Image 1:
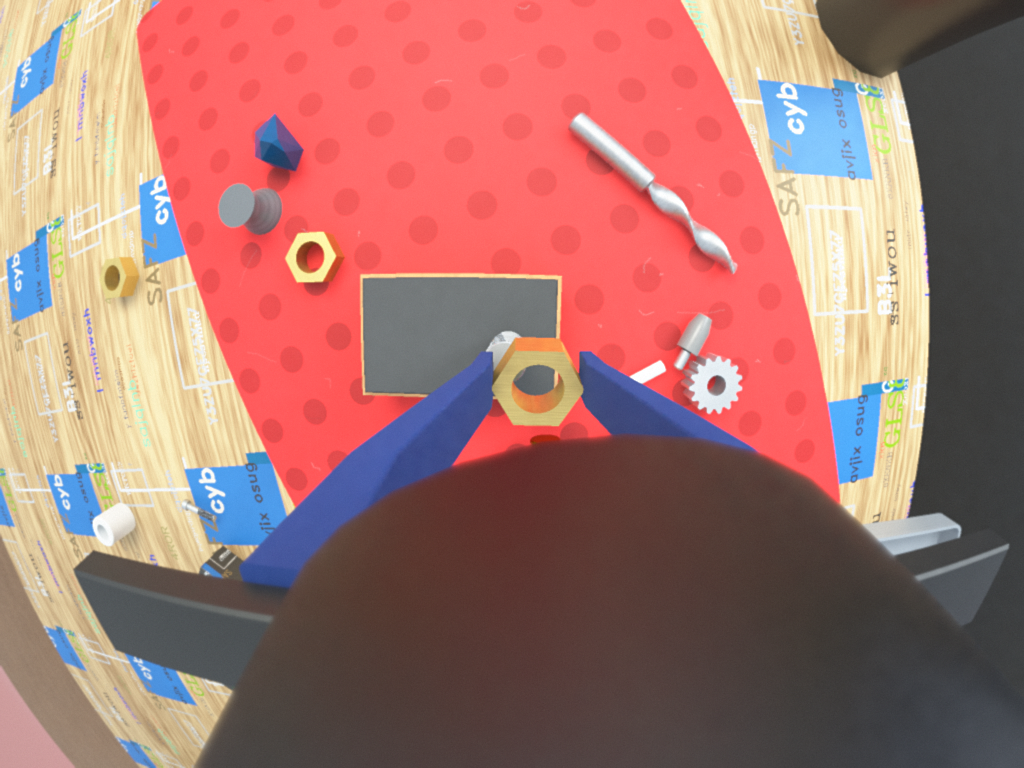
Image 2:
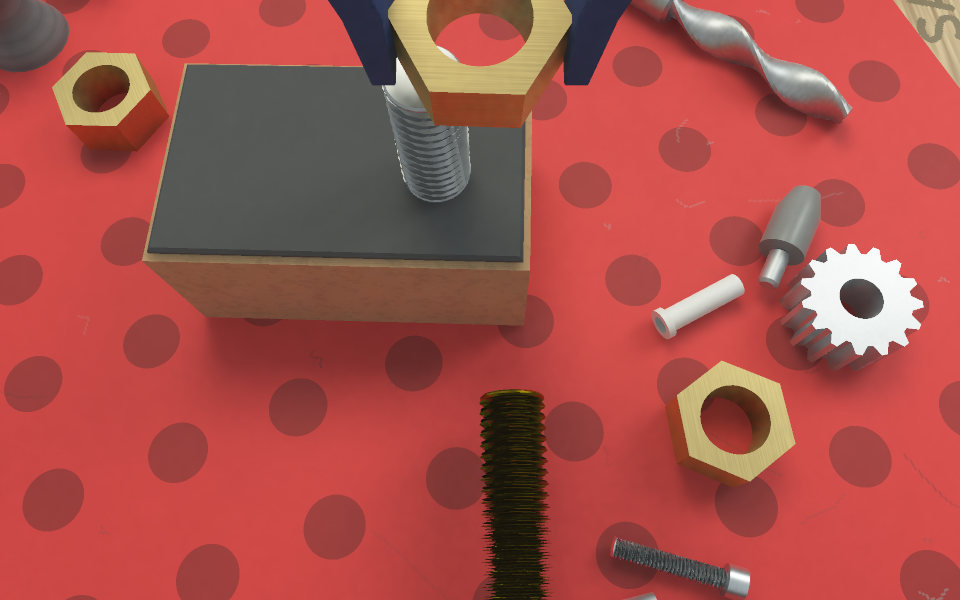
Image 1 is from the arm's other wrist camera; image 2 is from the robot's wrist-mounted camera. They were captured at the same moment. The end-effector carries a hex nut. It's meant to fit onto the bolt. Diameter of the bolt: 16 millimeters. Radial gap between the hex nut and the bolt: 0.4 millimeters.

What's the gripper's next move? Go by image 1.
Swing the hex nut's rear end 12° up in the image, pivoting on its leading end. Move the hex nut 10.9 mm left and 2.2 mm up in the image. Then slide it straight on.
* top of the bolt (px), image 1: [504, 363]
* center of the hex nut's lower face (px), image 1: [536, 373]
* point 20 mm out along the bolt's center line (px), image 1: [502, 373]
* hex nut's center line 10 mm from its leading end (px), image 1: [537, 385]
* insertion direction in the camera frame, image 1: [0.03, -0.22, 0.97]
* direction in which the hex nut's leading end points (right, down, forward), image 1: [0.00, -0.42, 0.91]
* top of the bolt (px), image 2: [422, 75]
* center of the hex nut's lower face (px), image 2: [480, 57]
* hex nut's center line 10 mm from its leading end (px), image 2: [480, 28]
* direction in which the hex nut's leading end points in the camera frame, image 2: [0.00, 0.15, 0.99]
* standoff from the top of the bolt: 7.7 mm
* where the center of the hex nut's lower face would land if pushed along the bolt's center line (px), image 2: [480, 85]
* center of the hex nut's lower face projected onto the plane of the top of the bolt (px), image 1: [535, 369]
